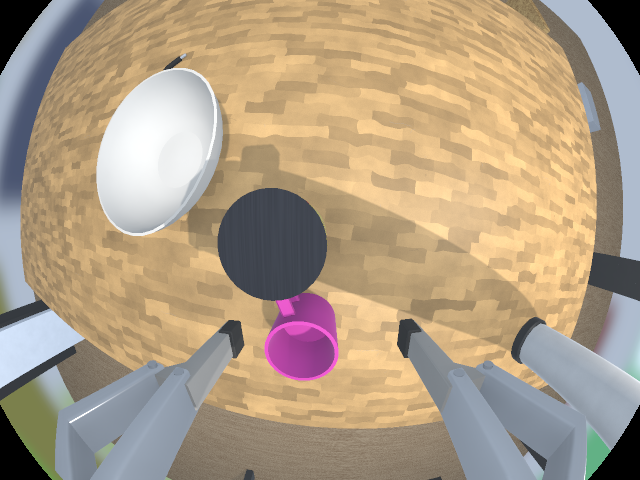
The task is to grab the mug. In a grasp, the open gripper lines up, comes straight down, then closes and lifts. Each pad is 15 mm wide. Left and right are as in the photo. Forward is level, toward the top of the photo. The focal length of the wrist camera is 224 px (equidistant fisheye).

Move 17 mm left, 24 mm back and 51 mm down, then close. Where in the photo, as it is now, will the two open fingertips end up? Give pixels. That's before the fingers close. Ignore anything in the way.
(247, 328) and (357, 329)

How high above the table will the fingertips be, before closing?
84 mm

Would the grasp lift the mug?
No.

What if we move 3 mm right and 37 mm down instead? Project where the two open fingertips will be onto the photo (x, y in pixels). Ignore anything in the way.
(262, 310) and (387, 309)

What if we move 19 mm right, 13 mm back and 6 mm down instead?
(277, 348) and (419, 342)

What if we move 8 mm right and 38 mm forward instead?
(249, 273) and (417, 270)

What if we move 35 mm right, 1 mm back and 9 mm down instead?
(302, 332) and (442, 323)

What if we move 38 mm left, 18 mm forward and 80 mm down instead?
(232, 271) and (330, 272)

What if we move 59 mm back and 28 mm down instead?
(263, 378) and (378, 377)

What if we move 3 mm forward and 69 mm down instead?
(268, 292) and (374, 291)

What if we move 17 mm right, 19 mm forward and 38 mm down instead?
(280, 286) and (406, 282)
